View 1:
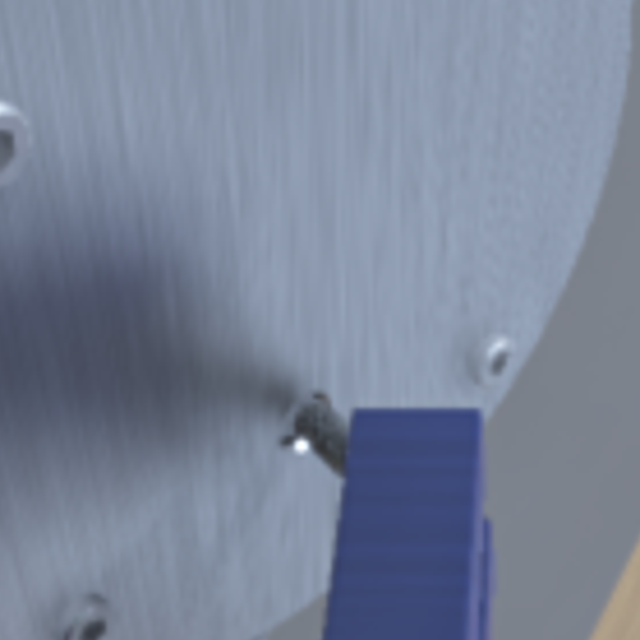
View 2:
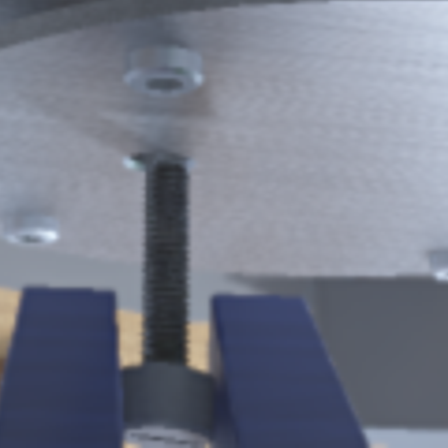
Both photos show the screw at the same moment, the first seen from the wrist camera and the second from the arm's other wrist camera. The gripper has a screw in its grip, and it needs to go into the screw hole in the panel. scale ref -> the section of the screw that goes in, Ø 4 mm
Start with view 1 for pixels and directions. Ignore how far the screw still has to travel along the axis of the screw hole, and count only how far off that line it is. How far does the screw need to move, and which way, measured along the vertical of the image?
1 mm toward the bottom
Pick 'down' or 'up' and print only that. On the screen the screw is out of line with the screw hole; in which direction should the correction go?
down
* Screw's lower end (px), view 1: (310, 415)
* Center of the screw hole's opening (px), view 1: (304, 422)
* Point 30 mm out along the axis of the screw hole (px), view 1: (554, 612)
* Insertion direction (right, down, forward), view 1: [-0.74, -0.56, 0.38]
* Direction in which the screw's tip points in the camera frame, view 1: [-0.66, -0.65, 0.38]
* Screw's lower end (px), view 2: (167, 169)
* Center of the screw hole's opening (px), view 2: (159, 162)
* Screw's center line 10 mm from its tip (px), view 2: (166, 299)
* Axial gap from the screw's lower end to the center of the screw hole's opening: 0 mm
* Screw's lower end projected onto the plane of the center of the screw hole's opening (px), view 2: (167, 164)
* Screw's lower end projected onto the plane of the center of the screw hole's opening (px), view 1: (307, 413)
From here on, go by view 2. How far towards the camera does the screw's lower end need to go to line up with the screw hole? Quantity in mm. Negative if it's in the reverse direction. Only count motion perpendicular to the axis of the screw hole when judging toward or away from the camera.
1
